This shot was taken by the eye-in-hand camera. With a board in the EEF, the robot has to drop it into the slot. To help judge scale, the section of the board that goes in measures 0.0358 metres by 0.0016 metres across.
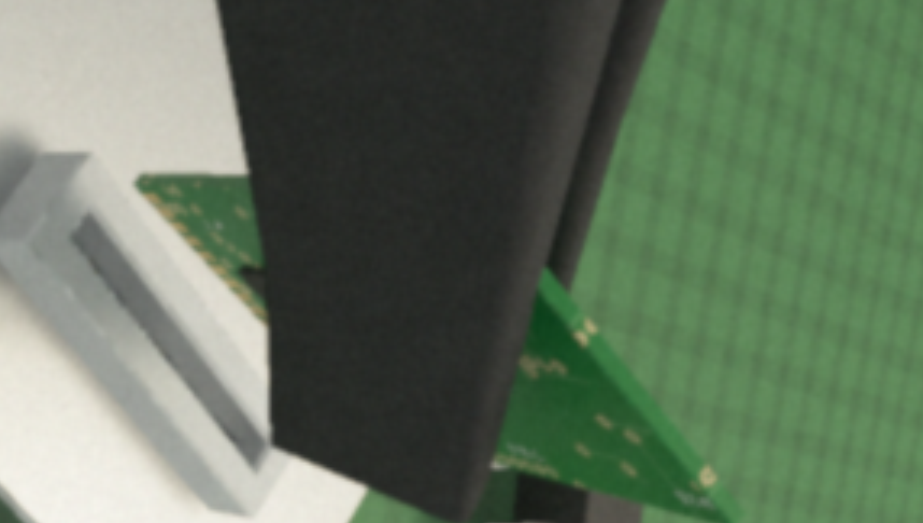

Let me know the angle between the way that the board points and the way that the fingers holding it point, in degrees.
44 deg

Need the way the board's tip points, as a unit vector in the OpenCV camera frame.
[-0.43, -0.20, 0.88]

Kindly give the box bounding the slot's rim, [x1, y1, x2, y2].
[73, 210, 271, 469]

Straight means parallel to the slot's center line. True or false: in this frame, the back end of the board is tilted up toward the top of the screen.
False

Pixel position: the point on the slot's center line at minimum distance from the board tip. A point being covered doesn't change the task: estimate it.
[259, 356]

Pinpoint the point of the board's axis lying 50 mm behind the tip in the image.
[525, 350]

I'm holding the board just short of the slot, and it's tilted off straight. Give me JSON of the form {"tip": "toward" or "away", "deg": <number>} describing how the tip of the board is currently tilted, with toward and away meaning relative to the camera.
{"tip": "away", "deg": 22}

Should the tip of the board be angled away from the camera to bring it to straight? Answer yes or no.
no

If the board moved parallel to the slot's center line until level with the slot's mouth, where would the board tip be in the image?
[172, 298]

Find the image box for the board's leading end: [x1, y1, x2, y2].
[130, 172, 364, 425]

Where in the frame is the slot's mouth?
[179, 348]

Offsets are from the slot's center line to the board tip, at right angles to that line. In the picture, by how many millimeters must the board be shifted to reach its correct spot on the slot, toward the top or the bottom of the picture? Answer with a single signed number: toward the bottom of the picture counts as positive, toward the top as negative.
+5.2 mm

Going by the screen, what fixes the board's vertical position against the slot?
Bring it lower

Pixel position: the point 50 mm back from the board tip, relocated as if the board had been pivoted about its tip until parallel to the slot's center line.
[688, 338]

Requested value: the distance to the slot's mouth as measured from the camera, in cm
19.5 cm

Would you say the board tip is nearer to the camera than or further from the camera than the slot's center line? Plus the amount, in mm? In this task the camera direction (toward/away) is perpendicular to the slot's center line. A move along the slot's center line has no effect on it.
nearer, 1.7 mm

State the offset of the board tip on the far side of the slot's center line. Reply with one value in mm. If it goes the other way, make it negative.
-1.7
